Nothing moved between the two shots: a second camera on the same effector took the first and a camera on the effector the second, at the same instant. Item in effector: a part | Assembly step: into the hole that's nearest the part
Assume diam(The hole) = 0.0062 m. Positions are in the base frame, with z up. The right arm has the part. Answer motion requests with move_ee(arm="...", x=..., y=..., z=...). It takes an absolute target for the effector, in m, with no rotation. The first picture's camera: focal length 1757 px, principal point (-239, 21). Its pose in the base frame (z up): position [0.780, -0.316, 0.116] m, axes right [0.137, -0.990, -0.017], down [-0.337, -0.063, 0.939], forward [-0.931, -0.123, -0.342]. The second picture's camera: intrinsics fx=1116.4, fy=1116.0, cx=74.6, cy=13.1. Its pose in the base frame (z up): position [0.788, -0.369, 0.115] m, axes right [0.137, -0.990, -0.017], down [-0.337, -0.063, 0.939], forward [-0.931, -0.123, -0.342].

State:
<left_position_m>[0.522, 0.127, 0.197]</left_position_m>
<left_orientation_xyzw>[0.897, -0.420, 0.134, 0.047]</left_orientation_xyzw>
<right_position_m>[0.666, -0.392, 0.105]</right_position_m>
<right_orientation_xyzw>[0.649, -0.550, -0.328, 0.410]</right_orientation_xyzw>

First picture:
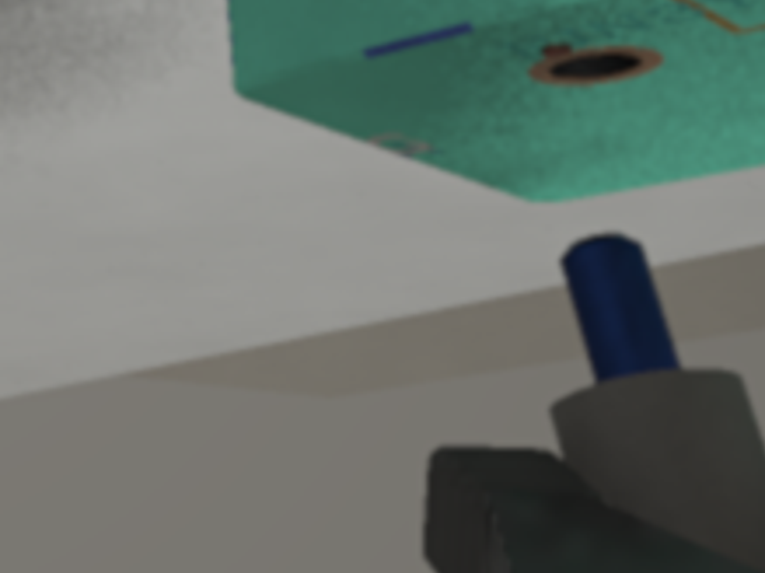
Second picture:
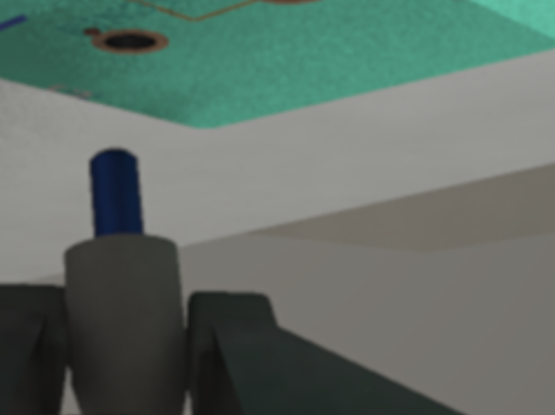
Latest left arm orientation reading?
[0.897, -0.420, 0.134, 0.047]
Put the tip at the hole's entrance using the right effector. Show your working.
Now at [0.666, -0.392, 0.105]
Move by [0.000, -0.002, -0.013]
x: 0.666 + 0.000 = 0.666
y: -0.392 - 0.002 = -0.394
z: 0.105 - 0.013 = 0.092
Final answer: move_ee(arm="right", x=0.666, y=-0.394, z=0.092)
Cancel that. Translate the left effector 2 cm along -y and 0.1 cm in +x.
move_ee(arm="left", x=0.523, y=0.107, z=0.197)
